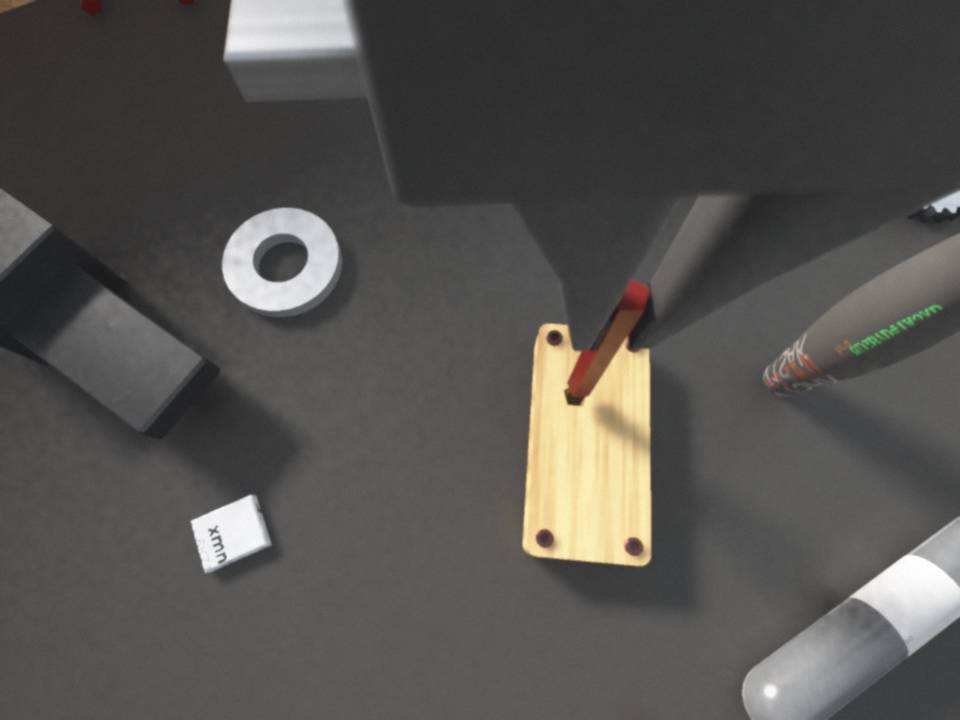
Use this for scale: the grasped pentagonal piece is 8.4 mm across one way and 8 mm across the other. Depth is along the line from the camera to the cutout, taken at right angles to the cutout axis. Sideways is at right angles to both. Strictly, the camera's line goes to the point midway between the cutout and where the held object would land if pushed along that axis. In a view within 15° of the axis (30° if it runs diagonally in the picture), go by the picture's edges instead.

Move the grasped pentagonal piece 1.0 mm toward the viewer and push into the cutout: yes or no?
No. Turn the grasped pentagonal piece 7 deg clockwise, as seen from its tail end. Then make that move, and push it straight in.
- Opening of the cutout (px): (575, 395)
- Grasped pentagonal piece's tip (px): (579, 386)
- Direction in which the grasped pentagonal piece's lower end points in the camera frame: [0.02, 0.32, 0.95]
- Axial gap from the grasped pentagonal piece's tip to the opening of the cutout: 7.8 mm
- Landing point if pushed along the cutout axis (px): (576, 392)
